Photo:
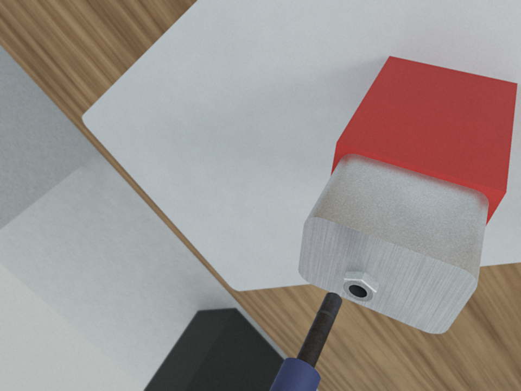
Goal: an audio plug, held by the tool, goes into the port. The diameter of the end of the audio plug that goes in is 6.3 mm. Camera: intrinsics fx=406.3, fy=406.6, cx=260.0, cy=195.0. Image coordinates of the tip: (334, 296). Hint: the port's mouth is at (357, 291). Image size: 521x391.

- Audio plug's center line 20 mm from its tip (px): (314, 343)
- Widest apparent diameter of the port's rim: 20 px
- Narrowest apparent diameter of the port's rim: 11 px
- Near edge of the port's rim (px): (360, 286)
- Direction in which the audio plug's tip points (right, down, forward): [0.46, -0.59, 0.66]
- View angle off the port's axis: 55°
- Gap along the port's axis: 8.1 mm
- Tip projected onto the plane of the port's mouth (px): (342, 279)
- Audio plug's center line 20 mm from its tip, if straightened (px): (314, 344)
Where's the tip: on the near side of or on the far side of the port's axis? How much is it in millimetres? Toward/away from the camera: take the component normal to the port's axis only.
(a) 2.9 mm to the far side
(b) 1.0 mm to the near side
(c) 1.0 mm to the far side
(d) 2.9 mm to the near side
d
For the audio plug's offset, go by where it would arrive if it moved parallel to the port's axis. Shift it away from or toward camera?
Away
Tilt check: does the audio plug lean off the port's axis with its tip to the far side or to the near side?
Far side
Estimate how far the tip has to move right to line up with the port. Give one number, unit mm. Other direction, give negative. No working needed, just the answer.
6.8
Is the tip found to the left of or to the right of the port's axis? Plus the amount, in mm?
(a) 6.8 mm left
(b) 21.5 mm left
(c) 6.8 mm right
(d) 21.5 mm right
a
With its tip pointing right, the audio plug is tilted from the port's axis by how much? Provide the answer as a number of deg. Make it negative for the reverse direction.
1
